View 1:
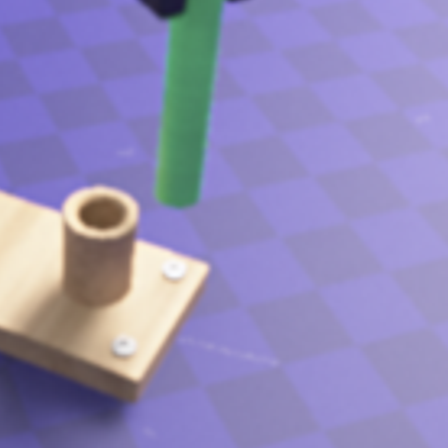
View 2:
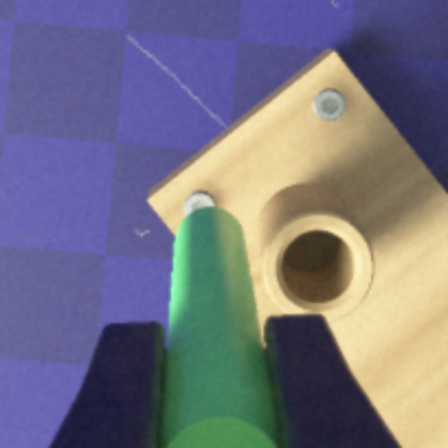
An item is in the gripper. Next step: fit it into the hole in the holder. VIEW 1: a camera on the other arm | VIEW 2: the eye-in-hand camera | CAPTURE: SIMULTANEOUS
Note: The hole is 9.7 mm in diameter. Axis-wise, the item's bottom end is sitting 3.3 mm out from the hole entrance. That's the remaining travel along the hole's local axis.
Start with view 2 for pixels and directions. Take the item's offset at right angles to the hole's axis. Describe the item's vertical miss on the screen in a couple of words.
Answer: Too far up
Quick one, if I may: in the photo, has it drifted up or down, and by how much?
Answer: Up, 4.4 mm
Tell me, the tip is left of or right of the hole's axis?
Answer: Left
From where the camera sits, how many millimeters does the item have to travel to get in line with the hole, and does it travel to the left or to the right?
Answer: 14.2 mm, to the right
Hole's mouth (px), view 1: (100, 212)
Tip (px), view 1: (177, 193)
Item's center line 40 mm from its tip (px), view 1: (196, 16)
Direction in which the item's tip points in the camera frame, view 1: [-0.02, 0.76, 0.65]
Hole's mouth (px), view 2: (318, 268)
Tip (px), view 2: (210, 241)
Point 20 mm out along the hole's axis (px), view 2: (337, 316)
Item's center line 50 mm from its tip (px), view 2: (217, 387)
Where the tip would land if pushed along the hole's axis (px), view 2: (210, 235)
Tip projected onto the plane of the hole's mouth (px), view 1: (176, 206)
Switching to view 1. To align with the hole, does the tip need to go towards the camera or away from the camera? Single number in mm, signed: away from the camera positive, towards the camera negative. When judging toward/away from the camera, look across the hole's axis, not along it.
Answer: -3.3
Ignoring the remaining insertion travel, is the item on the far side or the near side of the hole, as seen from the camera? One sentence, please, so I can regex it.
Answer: It is on the far side.
